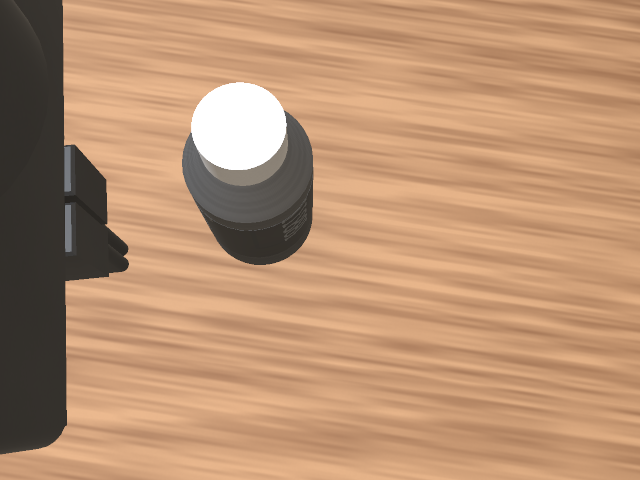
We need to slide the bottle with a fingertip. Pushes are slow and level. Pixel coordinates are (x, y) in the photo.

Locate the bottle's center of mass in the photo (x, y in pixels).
(253, 184)
